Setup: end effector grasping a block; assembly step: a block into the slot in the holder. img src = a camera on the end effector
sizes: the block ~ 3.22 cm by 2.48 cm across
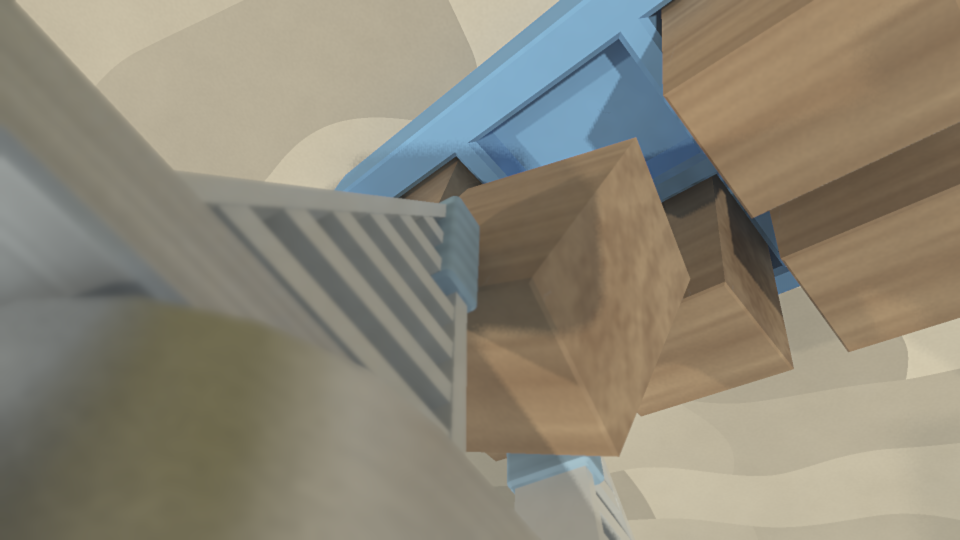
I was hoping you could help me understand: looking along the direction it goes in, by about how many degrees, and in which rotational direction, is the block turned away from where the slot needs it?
12° clockwise

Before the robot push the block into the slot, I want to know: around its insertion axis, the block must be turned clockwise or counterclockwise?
Counterclockwise

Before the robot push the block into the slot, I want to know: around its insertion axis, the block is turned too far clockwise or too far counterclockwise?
Too far clockwise

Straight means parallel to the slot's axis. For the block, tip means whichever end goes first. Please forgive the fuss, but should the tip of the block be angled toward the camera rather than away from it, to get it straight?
Yes

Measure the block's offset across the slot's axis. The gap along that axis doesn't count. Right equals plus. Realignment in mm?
-0.6 mm

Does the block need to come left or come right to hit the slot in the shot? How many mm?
Left, 0.6 mm

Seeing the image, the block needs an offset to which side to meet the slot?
The left

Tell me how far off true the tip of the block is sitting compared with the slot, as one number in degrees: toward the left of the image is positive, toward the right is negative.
-15°

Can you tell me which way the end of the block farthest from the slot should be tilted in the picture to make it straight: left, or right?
Right

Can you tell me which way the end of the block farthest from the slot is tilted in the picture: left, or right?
Left
